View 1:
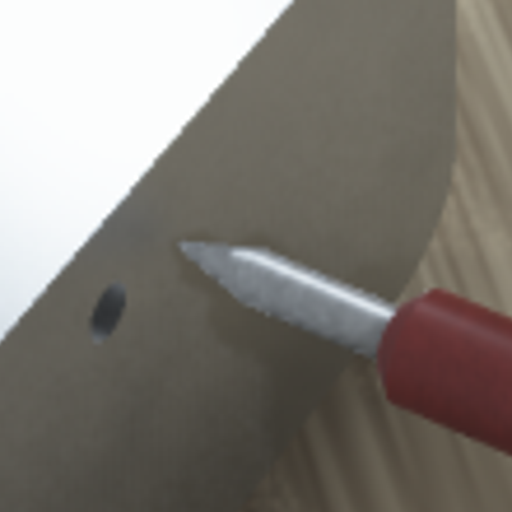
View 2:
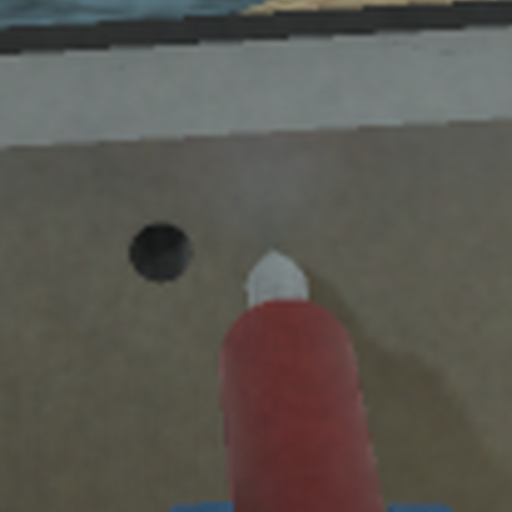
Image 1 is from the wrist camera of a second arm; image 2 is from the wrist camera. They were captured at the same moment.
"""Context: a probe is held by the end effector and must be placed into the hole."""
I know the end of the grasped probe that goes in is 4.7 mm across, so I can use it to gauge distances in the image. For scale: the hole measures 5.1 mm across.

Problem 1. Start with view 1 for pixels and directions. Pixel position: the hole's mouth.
(108, 312)

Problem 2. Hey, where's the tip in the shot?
(180, 244)

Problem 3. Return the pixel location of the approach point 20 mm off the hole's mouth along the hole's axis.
(324, 407)

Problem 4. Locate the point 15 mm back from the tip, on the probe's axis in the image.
(339, 313)

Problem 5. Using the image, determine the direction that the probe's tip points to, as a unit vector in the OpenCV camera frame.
[-0.88, -0.39, 0.28]

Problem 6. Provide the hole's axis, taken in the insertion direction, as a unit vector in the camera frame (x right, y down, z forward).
[-0.88, -0.39, 0.28]

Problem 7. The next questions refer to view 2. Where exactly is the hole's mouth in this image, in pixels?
(161, 252)

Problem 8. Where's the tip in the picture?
(272, 253)

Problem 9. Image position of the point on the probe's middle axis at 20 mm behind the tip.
(285, 350)

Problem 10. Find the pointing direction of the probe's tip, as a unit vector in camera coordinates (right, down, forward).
[-0.04, -0.26, 0.97]

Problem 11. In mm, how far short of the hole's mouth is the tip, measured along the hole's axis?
1.1 mm

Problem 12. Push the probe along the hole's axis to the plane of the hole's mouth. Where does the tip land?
(271, 248)

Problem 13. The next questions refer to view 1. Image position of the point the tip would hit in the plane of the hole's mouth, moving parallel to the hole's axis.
(169, 239)
